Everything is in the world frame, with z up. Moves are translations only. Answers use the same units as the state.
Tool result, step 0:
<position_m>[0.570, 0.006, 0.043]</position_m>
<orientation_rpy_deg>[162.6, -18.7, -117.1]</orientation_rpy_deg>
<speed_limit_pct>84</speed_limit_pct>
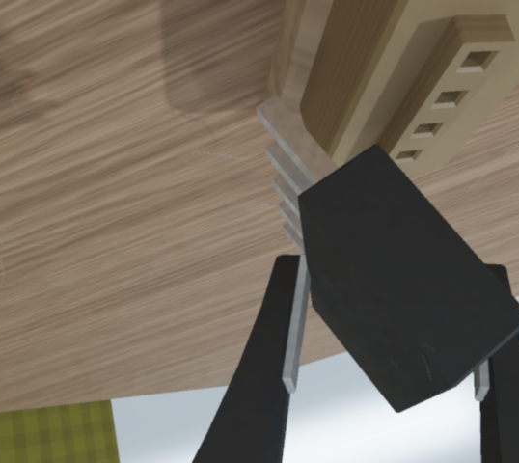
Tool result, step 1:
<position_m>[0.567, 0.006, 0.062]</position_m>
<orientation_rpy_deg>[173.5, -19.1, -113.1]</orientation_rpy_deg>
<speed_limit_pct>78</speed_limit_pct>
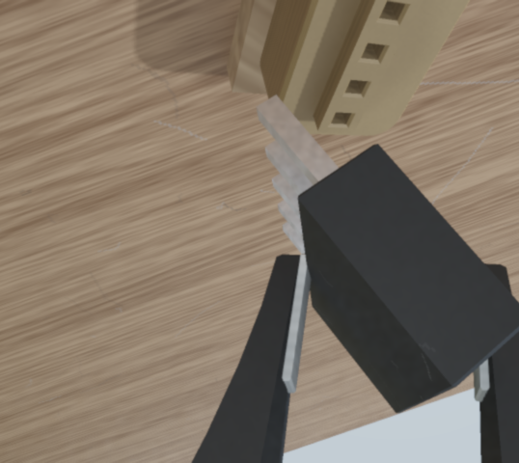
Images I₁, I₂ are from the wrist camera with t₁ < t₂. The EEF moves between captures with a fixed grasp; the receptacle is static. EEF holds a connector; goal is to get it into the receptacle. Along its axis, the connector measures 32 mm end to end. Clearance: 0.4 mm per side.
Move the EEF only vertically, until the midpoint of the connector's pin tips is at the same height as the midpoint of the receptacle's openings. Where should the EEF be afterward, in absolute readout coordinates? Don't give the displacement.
[0.567, 0.006, 0.039]
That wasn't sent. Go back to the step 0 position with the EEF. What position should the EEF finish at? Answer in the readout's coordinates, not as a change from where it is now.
[0.570, 0.006, 0.043]
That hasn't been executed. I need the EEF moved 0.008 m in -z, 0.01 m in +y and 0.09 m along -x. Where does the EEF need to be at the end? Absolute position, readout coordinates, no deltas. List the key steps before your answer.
Now at [0.567, 0.006, 0.062]
Move by [-0.090, 0.010, -0.008]
x: 0.567 - 0.090 = 0.477
y: 0.006 + 0.010 = 0.016
z: 0.062 - 0.008 = 0.054
Final answer: [0.477, 0.016, 0.054]
